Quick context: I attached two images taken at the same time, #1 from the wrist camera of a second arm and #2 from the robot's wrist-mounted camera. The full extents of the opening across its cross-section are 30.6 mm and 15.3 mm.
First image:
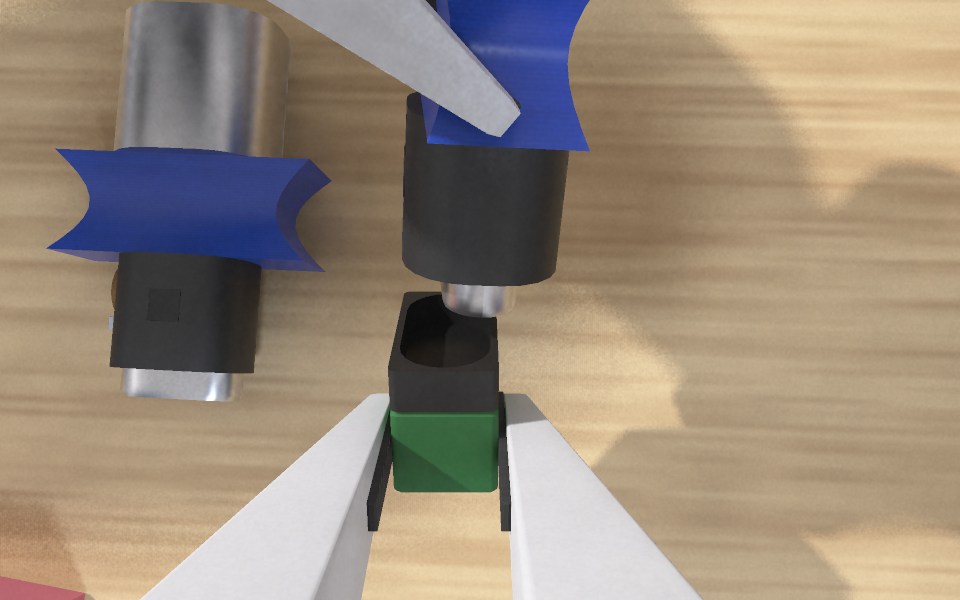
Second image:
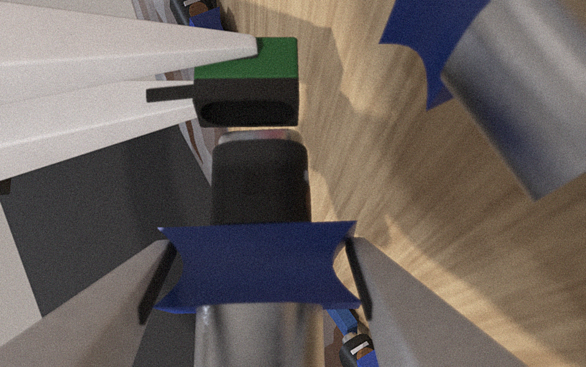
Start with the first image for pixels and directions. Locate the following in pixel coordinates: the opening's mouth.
(446, 327)
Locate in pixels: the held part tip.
(474, 286)
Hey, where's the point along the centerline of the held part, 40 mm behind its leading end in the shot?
(491, 55)
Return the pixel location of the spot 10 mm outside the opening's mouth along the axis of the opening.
(445, 274)
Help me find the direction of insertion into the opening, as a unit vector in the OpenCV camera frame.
[0.00, 0.92, 0.40]
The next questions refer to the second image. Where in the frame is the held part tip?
(260, 137)
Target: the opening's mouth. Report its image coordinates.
(247, 113)
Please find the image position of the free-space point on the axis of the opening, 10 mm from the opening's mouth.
(247, 141)
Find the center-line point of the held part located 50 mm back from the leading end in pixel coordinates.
(260, 292)
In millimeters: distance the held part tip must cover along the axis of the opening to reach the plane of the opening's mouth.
6.1 mm
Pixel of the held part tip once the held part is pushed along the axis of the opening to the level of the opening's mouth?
(260, 121)
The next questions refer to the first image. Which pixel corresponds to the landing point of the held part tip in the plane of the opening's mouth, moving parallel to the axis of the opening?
(474, 317)
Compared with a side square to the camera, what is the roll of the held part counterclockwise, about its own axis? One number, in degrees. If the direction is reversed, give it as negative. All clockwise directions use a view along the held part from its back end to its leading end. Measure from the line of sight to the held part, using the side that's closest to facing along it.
6
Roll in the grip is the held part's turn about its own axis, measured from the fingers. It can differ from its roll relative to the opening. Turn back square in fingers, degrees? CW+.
+5°
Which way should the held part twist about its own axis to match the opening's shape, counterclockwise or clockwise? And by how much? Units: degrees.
clockwise, 5 degrees
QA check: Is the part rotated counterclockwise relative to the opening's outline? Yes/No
Yes
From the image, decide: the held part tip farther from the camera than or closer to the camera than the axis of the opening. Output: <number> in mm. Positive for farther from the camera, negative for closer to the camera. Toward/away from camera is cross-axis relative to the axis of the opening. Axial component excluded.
4.0
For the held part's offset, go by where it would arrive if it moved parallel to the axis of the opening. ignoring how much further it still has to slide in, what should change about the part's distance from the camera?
make it closer
